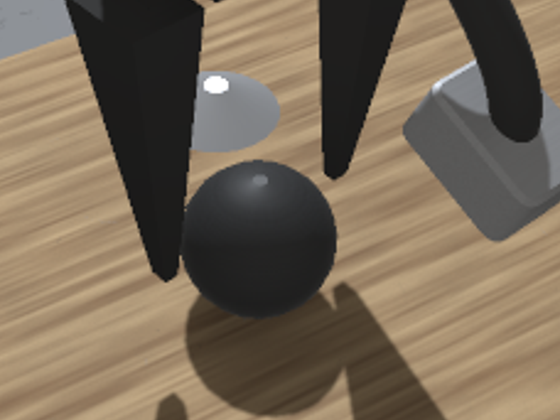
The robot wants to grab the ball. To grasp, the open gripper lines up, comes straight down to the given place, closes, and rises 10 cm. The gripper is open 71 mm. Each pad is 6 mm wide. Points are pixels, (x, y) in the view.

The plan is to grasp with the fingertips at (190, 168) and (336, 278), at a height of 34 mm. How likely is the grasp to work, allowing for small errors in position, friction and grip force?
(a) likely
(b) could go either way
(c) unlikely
b
